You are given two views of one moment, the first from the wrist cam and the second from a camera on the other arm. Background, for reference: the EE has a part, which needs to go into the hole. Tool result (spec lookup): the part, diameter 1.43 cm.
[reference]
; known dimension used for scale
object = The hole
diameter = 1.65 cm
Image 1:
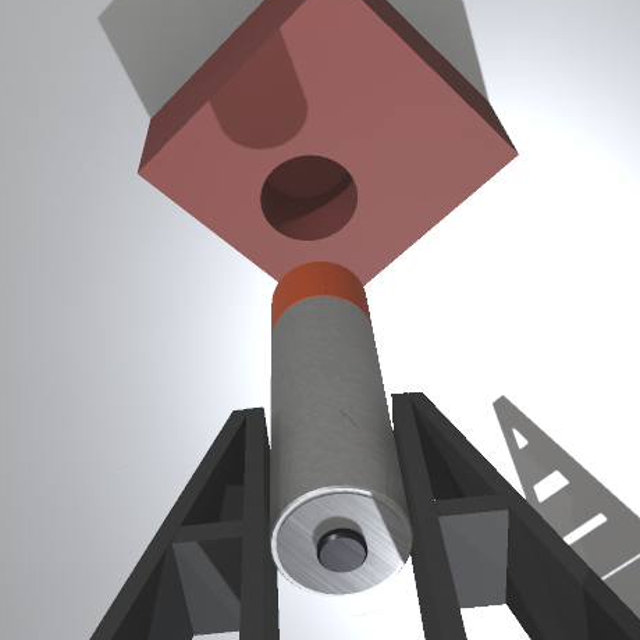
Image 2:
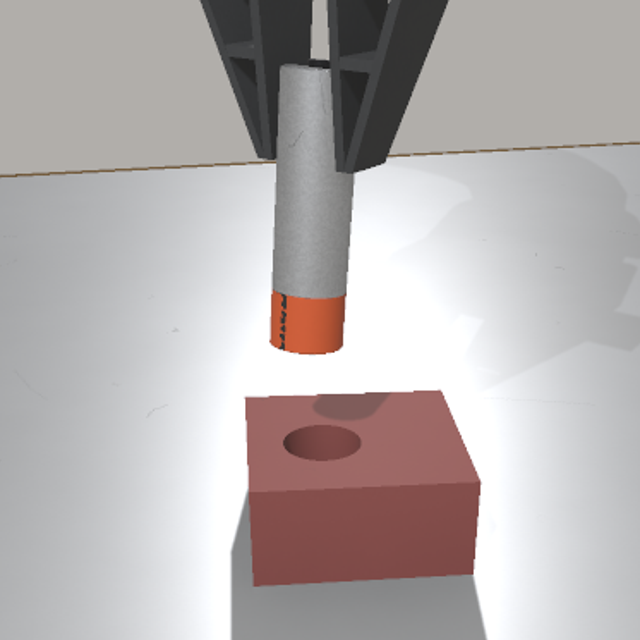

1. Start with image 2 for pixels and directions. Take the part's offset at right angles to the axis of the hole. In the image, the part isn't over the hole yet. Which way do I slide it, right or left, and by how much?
Right, 3.0 mm

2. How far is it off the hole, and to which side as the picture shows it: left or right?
3.0 mm to the left

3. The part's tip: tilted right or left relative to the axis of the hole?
left

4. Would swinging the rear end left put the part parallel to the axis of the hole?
yes

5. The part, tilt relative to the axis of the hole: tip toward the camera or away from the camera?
toward

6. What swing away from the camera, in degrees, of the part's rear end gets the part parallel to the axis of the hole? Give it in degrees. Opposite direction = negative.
-6

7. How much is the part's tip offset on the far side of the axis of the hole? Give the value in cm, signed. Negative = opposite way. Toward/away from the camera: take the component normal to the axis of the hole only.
-0.39

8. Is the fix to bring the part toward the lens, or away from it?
Away from the lens, 3.9 mm.
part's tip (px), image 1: [319, 303]
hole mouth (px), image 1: [309, 199]
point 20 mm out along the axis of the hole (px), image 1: [316, 263]
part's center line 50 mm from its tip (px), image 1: [341, 545]
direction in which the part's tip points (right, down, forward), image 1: [-0.03, -0.40, 0.92]
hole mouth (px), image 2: [322, 442]
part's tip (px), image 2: [306, 345]
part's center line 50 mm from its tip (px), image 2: [321, 67]
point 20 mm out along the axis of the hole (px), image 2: [321, 353]
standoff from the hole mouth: 2.33 cm
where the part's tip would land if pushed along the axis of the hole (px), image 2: [308, 451]
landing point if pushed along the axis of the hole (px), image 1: [311, 224]

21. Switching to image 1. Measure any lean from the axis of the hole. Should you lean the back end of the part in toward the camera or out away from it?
away

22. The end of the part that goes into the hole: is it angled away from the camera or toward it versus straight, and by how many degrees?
Away from the camera, 7°
